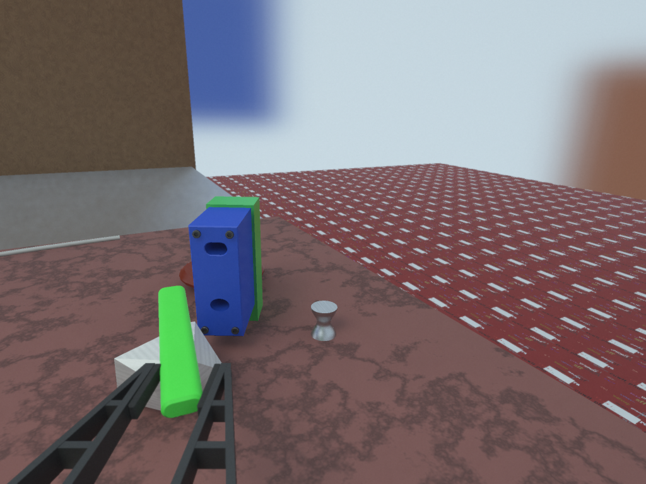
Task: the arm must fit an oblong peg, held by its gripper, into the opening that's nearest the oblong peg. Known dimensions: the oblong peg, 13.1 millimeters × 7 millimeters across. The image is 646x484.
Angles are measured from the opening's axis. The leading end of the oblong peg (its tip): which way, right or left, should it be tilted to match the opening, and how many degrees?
Right, 22°
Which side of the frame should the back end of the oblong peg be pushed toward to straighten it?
Left
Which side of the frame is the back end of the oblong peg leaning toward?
Right
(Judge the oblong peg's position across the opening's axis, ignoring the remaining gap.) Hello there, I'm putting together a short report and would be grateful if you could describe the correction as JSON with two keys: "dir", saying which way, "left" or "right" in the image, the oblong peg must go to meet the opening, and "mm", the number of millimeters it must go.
{"dir": "right", "mm": 6.1}
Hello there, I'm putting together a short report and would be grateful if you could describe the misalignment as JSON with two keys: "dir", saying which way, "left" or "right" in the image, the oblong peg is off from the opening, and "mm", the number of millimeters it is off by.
{"dir": "left", "mm": 6.1}
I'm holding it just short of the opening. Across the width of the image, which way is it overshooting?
To the left.
